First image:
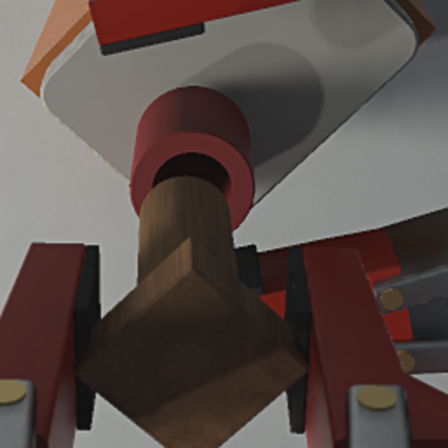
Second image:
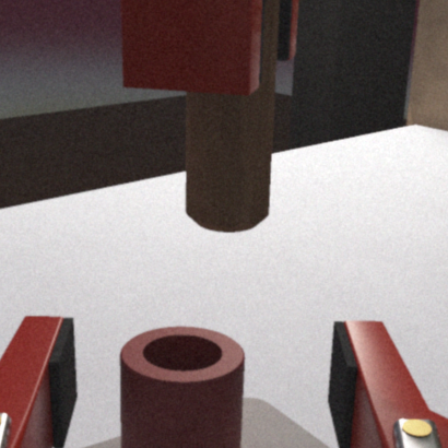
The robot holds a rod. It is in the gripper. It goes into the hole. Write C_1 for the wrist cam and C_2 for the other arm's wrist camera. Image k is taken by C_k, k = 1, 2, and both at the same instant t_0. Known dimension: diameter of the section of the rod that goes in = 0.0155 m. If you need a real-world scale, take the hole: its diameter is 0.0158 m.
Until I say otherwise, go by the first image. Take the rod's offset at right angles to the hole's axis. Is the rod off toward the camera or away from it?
toward

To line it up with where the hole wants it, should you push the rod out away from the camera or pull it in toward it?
Push out

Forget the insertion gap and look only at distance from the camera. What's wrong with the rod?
Too close to the camera.

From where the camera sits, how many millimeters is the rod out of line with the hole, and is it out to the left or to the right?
1.3 mm, to the left

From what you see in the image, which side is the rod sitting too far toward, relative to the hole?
The left

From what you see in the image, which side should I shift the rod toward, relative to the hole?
The right

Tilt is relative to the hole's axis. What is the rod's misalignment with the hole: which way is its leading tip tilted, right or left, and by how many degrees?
Left, 2 degrees
